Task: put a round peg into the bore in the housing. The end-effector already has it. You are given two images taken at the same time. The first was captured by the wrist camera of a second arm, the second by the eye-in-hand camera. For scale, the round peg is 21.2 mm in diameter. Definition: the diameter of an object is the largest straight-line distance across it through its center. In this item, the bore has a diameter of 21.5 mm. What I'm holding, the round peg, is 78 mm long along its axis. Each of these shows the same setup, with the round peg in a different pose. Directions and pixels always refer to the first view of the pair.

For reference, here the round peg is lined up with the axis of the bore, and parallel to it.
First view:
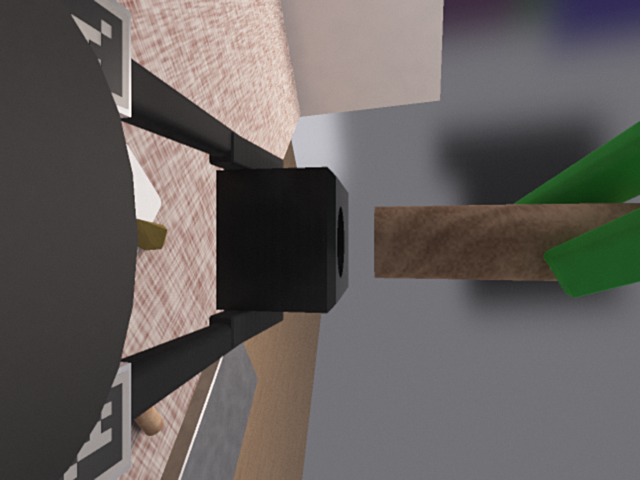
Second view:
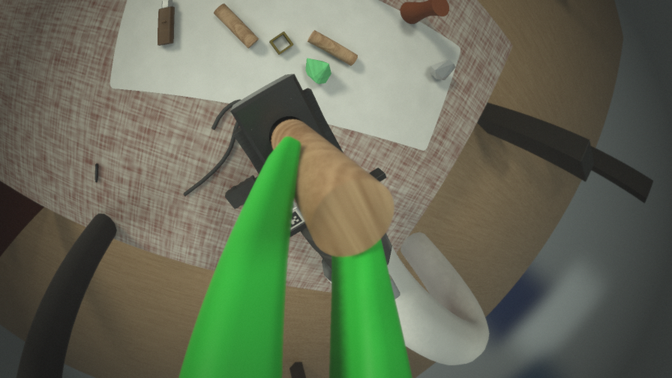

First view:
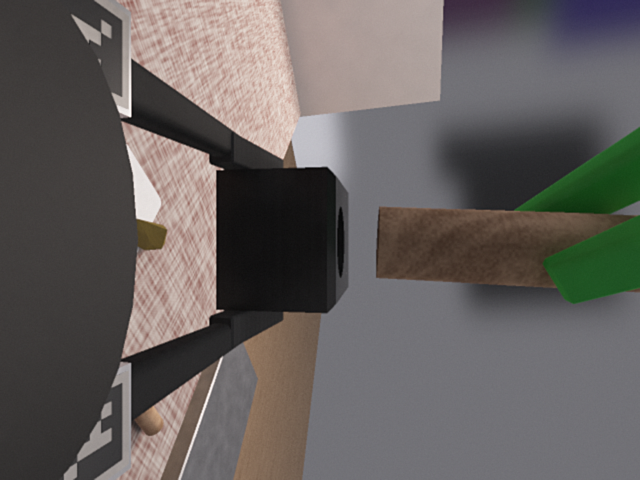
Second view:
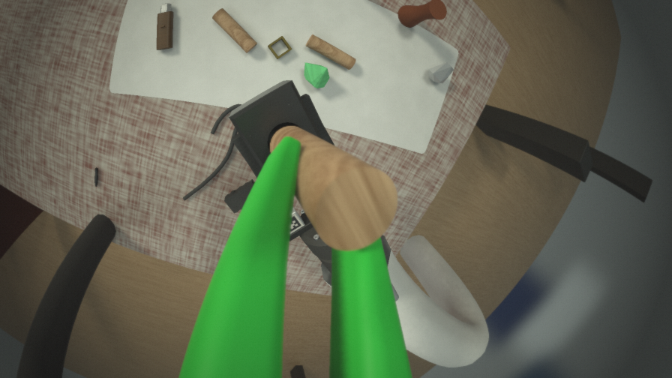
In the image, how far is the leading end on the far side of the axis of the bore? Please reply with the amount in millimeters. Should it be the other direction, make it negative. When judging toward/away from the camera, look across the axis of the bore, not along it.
0.0

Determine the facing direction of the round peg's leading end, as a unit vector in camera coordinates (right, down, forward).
[-0.99, -0.04, 0.11]

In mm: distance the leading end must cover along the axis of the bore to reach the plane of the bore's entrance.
10.9 mm

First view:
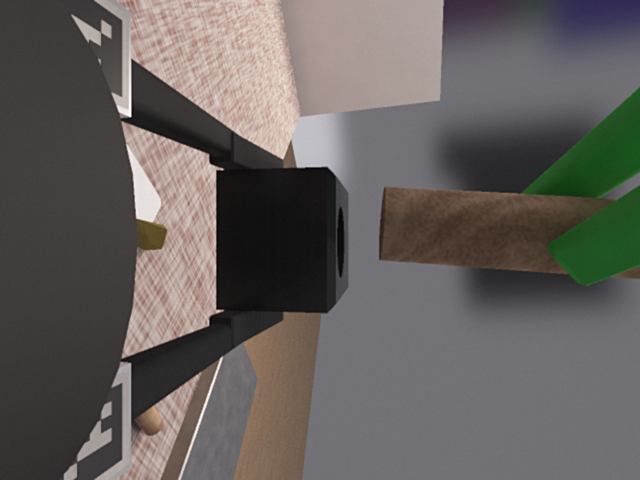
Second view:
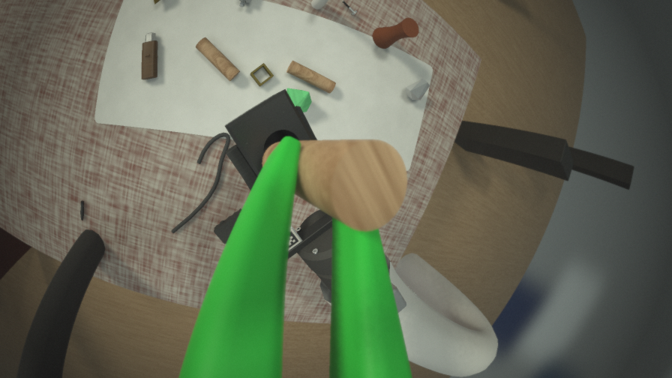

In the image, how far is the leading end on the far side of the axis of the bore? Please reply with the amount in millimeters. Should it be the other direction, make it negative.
-2.9

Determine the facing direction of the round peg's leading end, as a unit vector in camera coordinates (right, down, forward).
[-0.99, -0.07, 0.10]

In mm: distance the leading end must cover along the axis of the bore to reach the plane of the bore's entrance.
12.2 mm

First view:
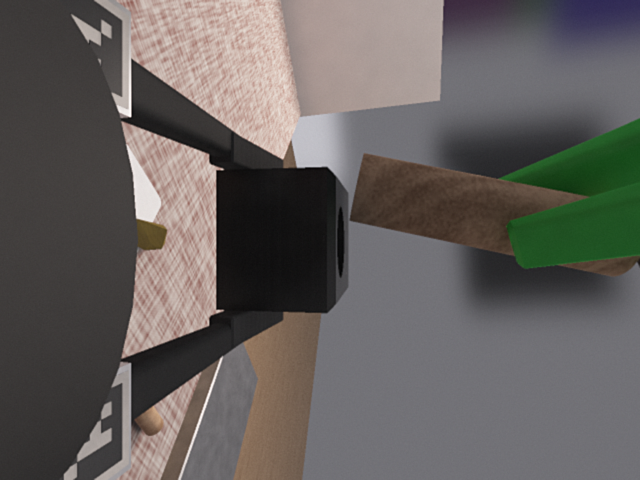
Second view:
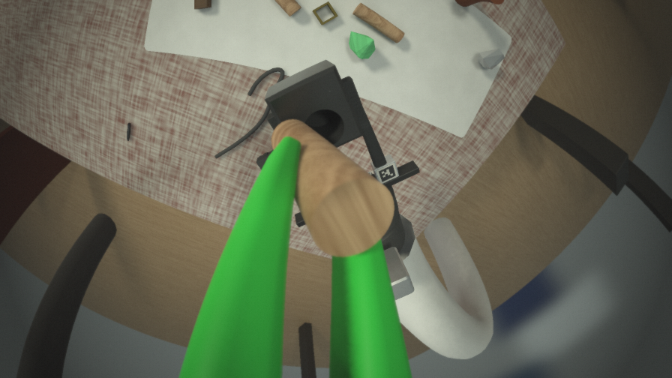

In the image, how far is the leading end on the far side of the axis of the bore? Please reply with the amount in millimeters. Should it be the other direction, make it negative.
5.2

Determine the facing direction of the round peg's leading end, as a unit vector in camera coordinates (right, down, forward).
[-0.97, -0.21, 0.09]

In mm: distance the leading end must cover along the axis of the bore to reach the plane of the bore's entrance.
4.4 mm
